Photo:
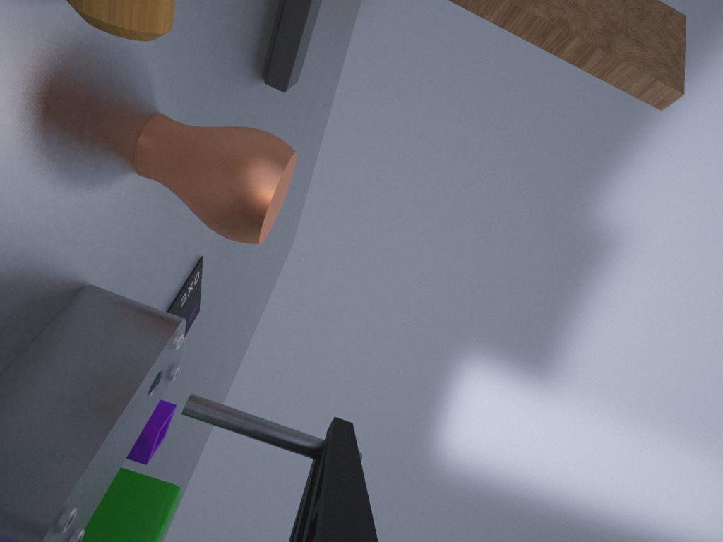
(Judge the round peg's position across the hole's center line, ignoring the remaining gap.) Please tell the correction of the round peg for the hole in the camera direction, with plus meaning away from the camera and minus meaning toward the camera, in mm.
+2 mm
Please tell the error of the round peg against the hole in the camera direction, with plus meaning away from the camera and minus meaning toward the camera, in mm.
-2 mm
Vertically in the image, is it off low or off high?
Low
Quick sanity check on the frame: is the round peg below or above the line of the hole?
Below
